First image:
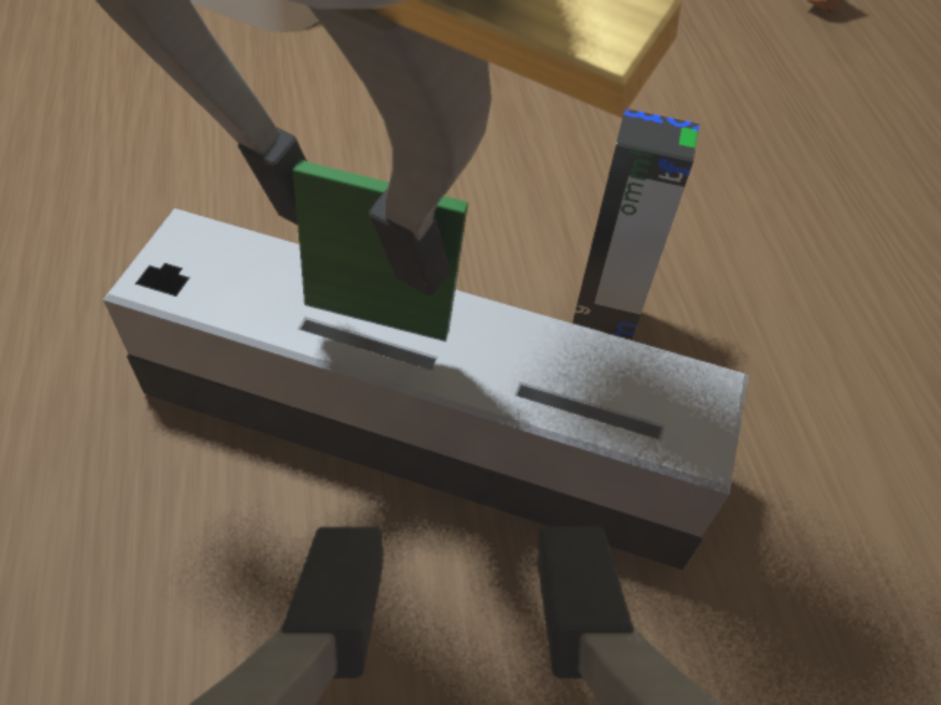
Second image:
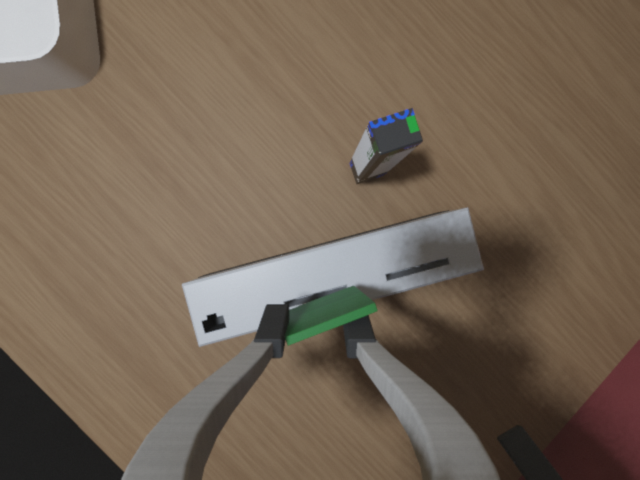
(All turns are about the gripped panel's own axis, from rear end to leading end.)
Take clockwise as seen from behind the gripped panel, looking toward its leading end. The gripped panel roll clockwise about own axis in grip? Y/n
No

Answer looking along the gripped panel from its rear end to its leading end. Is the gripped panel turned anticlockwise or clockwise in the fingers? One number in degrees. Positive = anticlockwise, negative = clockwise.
20

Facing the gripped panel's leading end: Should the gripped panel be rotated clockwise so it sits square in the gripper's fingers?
No

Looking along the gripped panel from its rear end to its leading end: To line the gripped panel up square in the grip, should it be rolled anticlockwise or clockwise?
Clockwise
